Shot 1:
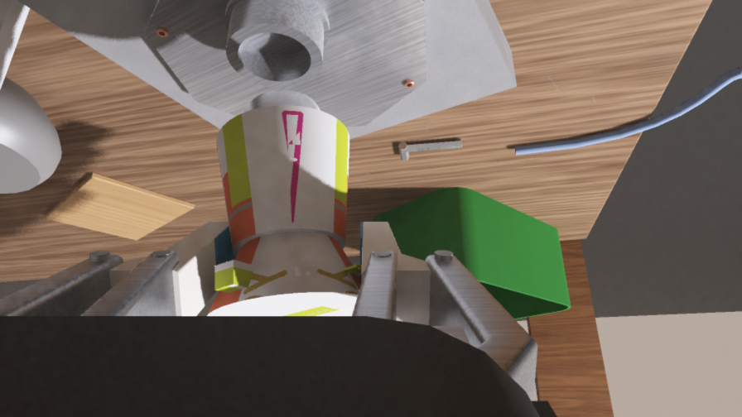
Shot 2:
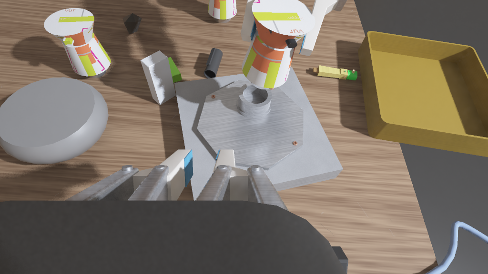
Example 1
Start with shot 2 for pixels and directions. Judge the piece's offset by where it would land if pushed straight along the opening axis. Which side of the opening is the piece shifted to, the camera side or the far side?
The camera side, 1 mm.

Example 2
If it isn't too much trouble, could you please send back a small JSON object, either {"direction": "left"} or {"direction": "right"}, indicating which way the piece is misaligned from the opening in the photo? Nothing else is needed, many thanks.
{"direction": "right"}

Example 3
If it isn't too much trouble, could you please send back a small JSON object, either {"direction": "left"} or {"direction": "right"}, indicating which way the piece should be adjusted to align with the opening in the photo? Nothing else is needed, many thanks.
{"direction": "left"}

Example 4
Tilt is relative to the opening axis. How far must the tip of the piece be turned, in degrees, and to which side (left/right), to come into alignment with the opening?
6 degrees, right

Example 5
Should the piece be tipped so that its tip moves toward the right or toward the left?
Its tip should move toward the right.

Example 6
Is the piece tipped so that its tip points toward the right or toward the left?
Its tip points toward the left.
